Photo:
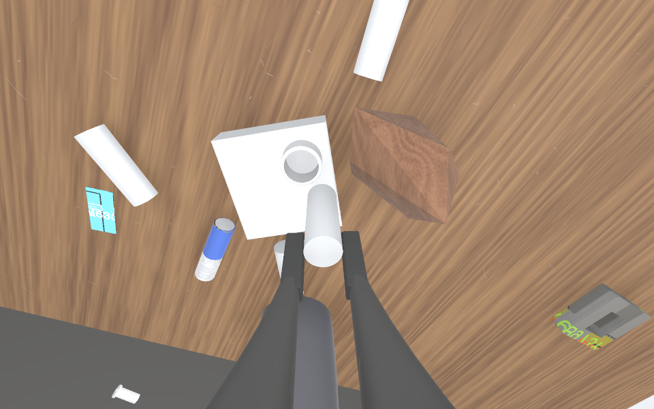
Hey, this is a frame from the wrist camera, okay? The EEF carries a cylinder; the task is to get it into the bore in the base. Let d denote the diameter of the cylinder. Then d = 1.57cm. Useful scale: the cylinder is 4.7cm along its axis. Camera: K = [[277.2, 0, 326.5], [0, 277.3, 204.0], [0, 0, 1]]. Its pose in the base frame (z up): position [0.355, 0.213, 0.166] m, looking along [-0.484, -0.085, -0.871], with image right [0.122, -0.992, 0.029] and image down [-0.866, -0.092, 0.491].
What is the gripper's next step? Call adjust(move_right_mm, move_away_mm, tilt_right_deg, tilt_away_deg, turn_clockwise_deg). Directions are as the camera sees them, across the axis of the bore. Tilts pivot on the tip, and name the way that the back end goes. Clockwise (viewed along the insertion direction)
adjust(-11.7, -15.8, 0, 0, 0)
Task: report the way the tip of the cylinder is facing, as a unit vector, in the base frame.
[0.00, 0.00, -1.00]
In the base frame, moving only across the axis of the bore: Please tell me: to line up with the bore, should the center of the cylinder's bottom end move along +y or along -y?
+y
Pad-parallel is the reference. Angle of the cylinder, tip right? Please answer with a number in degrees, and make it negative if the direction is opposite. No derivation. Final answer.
0
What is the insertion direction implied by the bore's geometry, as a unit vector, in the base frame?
[0.00, 0.00, -1.00]
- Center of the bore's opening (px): (301, 166)
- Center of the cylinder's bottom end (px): (322, 196)
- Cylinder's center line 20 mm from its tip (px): (322, 216)
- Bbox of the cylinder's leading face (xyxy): [307, 183, 336, 209]
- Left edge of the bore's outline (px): (283, 165)
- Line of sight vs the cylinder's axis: 28°
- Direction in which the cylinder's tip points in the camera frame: [-0.03, -0.49, 0.87]
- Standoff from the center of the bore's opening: 3 mm
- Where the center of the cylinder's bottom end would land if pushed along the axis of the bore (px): (321, 194)
